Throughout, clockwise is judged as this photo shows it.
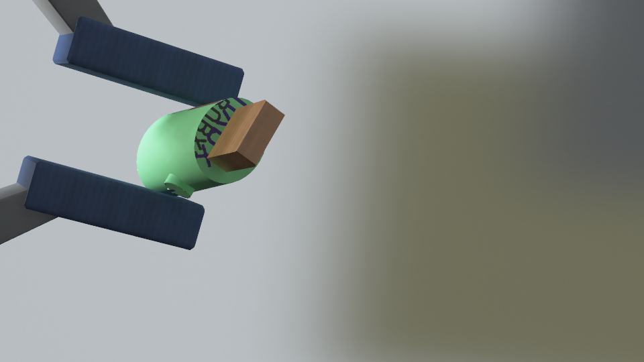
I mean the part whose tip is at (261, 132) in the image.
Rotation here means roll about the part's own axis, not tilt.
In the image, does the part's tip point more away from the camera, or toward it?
Toward

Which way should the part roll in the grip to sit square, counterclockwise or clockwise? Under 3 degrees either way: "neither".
Counterclockwise

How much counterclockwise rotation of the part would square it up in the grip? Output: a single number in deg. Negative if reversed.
19
